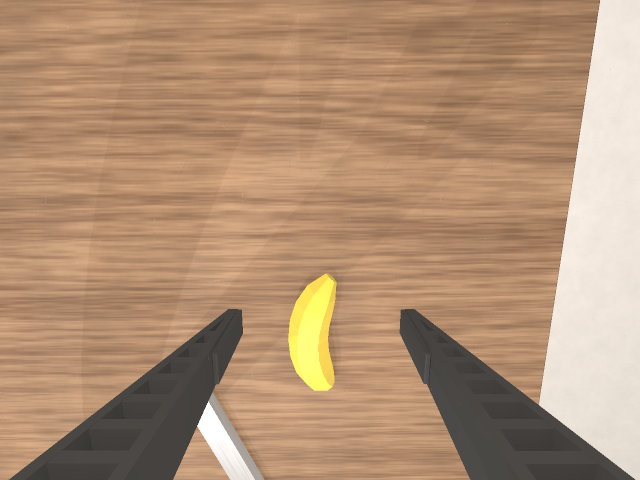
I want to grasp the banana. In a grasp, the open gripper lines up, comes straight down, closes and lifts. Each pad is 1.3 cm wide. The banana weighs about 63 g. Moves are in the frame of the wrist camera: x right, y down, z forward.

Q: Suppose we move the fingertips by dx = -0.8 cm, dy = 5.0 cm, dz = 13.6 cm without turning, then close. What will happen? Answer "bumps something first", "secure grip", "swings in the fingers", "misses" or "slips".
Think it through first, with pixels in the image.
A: Open fingertips: (268, 340) and (354, 340)
Their height above the table: 1.0 cm
Way in: clear.
The fingers overlap it by 2.1 cm from their tips.
Width at the pads: 3.5 cm
Once gripped, the pads press on it head-on.
Weight: about 63 g
Center of mass: (313, 337), 0.5 cm horizontally from the middle of where it's gripped
The pads can hold that.
Answer: secure grip

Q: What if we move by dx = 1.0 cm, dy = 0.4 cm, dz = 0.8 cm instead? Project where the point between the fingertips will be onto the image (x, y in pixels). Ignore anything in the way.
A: (341, 325)

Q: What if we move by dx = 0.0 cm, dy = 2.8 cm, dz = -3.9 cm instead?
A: (322, 420)

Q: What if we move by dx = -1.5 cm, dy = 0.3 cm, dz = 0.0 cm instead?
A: (289, 327)

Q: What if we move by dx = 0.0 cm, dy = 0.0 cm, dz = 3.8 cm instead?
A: (321, 305)
